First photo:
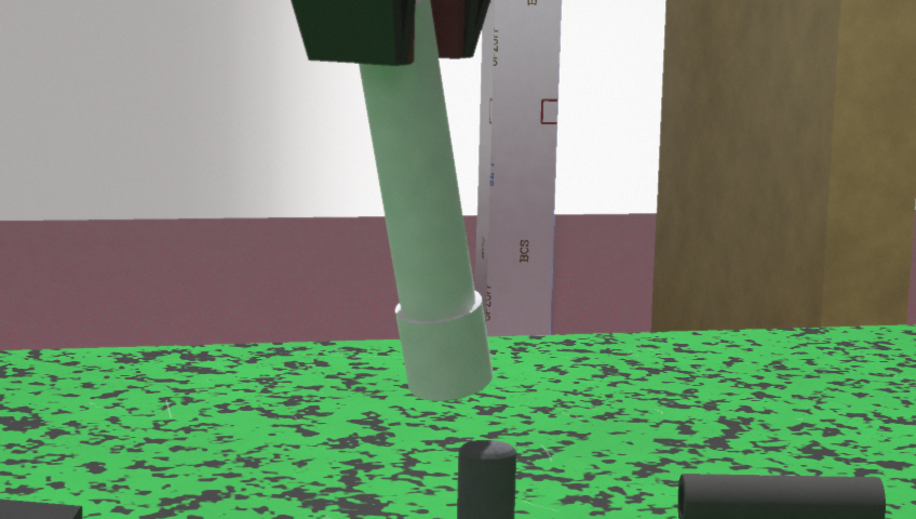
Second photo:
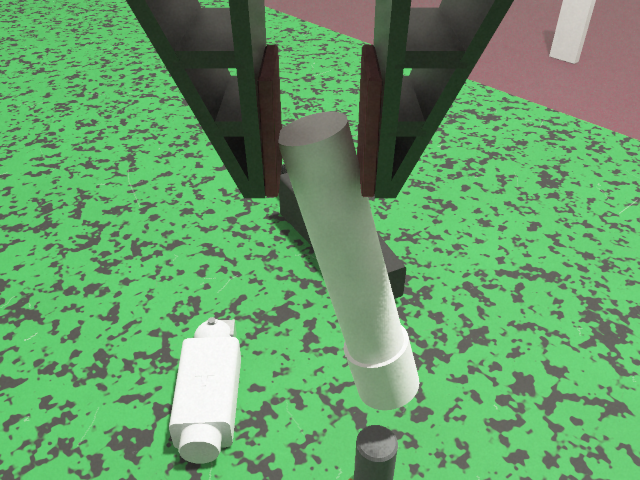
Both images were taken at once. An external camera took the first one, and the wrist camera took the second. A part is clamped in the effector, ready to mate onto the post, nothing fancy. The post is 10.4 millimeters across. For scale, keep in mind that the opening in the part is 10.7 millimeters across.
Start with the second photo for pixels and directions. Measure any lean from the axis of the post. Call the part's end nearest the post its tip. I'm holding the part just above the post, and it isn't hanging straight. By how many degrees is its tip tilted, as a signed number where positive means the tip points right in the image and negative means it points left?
16°
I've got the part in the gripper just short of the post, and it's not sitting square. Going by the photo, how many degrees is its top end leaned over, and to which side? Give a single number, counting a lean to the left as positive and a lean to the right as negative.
16°
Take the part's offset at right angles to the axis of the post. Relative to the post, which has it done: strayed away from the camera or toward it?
away
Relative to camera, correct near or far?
Near
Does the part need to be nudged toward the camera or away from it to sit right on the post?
Toward it
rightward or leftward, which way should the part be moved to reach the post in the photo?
leftward
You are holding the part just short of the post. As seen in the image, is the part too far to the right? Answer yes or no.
Yes
